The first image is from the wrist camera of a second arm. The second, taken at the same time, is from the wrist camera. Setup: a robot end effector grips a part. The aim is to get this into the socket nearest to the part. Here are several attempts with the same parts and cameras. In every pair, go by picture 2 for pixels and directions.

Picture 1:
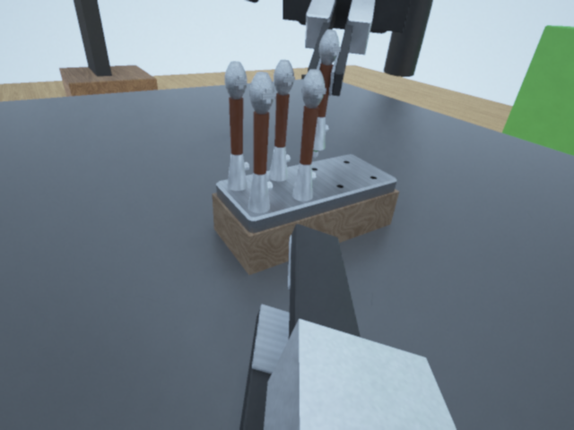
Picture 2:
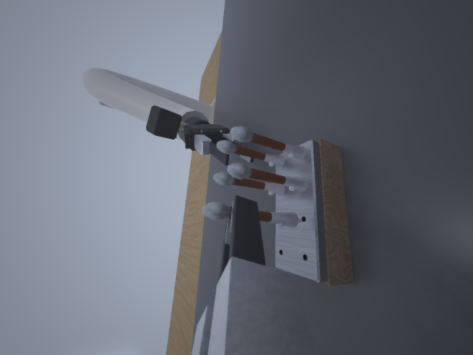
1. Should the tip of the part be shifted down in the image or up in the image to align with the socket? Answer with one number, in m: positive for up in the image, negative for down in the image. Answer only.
0.0016
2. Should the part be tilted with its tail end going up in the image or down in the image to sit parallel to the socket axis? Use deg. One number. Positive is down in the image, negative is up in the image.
1
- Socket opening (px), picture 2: (303, 219)

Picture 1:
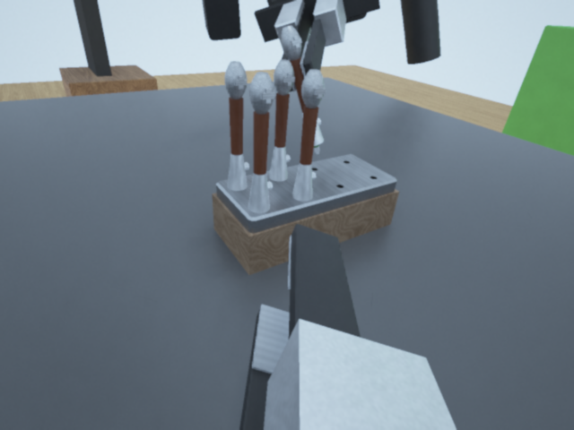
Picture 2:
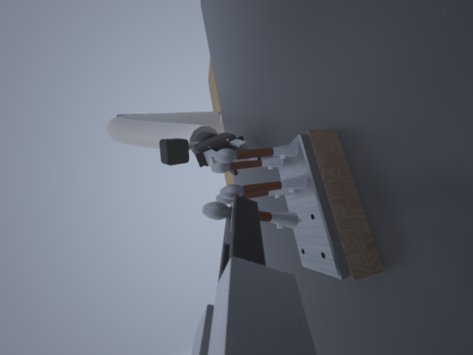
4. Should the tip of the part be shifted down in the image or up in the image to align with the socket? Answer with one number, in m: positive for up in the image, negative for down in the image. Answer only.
0.0013
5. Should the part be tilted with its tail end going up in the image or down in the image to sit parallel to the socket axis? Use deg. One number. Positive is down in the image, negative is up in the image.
14
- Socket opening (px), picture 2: (312, 216)

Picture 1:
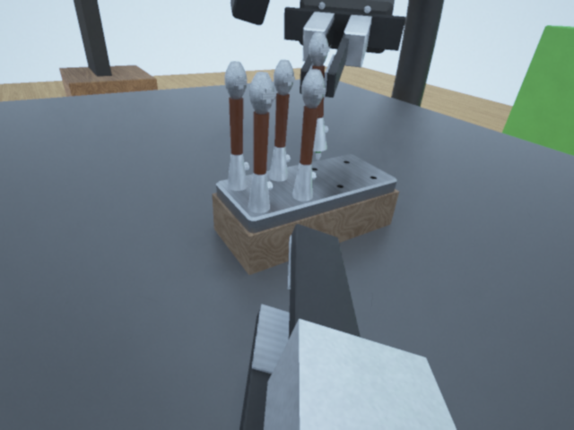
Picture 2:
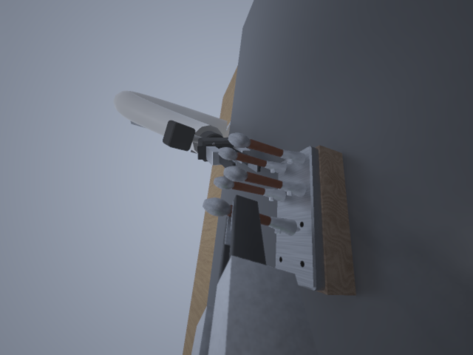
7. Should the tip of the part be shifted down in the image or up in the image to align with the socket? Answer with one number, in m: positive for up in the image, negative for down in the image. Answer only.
0.0040
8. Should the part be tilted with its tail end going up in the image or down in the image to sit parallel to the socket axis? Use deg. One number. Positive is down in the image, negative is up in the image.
5
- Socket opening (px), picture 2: (301, 224)

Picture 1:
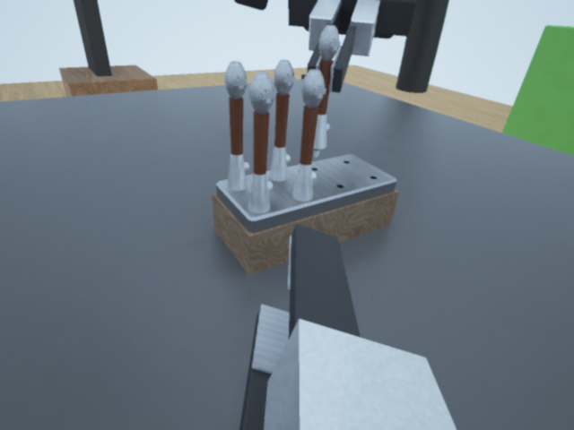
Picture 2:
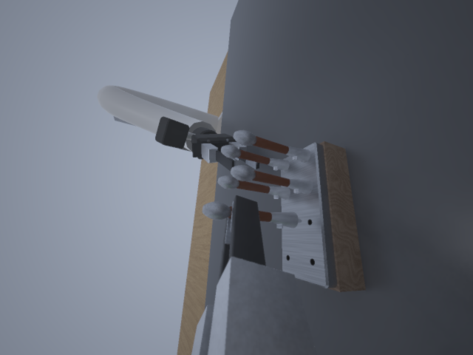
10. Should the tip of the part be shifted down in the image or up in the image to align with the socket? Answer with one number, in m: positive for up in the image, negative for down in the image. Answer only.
-0.0001
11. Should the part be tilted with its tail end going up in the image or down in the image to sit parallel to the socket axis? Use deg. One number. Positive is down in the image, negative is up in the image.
0
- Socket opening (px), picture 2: (309, 222)
